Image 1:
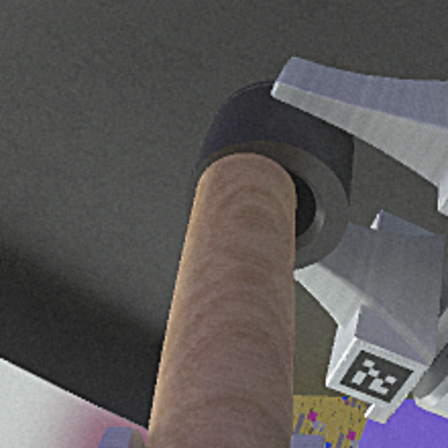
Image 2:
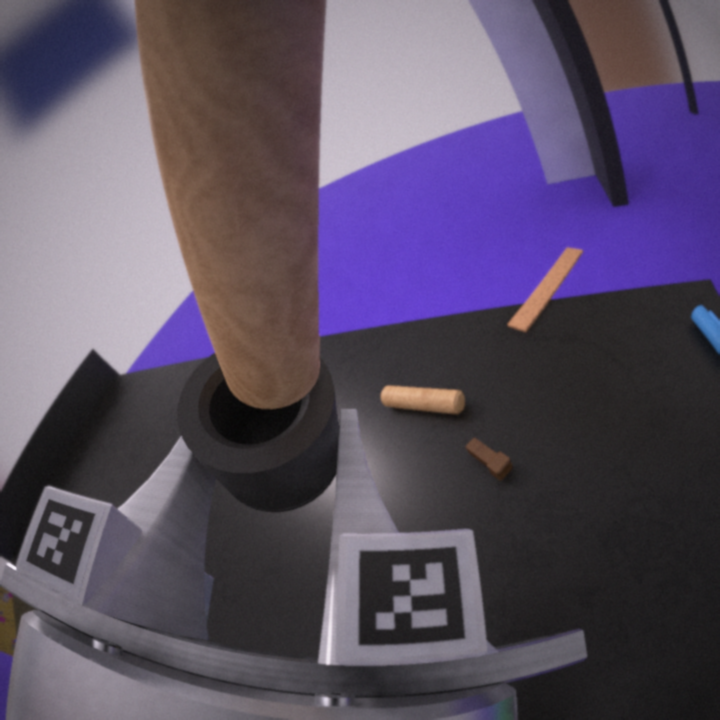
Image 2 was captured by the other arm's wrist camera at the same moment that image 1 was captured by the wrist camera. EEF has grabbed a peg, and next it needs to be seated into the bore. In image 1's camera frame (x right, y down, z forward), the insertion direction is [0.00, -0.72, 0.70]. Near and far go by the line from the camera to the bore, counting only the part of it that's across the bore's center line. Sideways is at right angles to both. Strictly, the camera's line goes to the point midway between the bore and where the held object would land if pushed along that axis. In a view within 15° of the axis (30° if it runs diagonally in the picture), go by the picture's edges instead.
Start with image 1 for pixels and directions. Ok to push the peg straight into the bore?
No. Tilt the peg's tail end 4° left and 5° farther from the camera, pivoting on its tip. Move the peg 4 mm right and 4 mm farther from the camera. Then push it straight in.
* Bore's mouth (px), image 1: (266, 211)
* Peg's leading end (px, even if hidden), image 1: (246, 191)
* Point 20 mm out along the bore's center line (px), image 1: (250, 285)
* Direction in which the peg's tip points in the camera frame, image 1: [-0.09, -0.67, 0.74]
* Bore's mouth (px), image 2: (252, 396)
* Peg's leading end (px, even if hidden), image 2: (273, 372)
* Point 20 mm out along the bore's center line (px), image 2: (218, 315)
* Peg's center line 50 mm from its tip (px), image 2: (233, 77)
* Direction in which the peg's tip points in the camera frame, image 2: [-0.08, 0.61, 0.79]
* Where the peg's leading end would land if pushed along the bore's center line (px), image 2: (274, 375)
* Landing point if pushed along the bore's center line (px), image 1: (247, 188)

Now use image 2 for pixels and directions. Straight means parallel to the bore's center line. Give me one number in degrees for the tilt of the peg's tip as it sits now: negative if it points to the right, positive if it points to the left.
+3°

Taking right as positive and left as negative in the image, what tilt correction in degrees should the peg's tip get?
3°

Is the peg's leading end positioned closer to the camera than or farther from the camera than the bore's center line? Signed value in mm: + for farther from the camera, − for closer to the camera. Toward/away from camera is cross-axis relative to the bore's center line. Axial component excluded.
3
